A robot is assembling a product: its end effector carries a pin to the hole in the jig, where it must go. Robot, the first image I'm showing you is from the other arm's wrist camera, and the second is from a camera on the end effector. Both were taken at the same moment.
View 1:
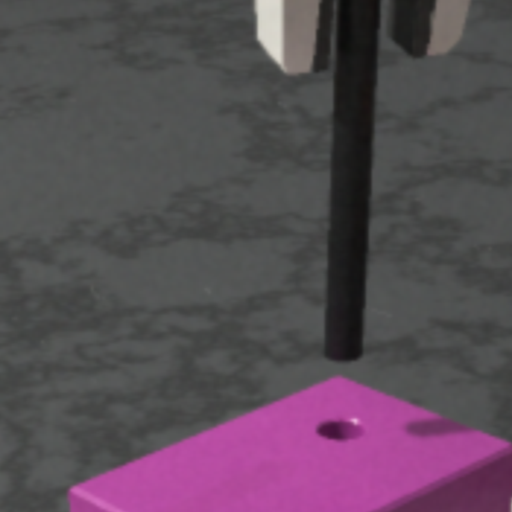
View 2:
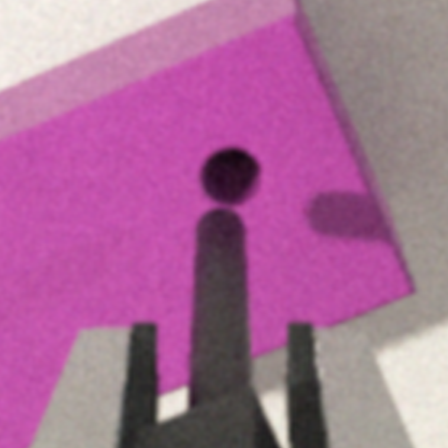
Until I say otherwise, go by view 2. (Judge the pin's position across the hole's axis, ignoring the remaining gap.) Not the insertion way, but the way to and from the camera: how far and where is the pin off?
2 mm too far from the camera

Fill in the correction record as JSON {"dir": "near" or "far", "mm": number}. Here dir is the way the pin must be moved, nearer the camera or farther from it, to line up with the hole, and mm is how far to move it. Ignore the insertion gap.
{"dir": "near", "mm": 2}

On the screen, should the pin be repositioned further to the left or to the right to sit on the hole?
It should be repositioned further to the right.

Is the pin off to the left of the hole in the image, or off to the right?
It's off to the left.
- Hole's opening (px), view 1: [341, 429]
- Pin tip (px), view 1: [343, 354]
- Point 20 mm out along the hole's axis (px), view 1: [348, 261]
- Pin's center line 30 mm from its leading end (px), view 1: [355, 74]
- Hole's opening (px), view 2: [232, 177]
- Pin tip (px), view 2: [220, 231]
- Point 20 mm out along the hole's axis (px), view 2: [233, 242]
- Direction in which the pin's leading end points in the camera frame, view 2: [0.00, -0.32, 0.95]
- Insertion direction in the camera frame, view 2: [0.00, -0.32, 0.95]
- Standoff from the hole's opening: 10 mm
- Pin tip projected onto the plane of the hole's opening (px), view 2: [220, 199]
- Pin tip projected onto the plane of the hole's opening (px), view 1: [339, 437]

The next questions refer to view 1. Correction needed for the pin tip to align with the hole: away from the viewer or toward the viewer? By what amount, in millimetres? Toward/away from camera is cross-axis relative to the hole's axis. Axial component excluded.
Away, 2 mm

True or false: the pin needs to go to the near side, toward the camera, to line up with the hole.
False
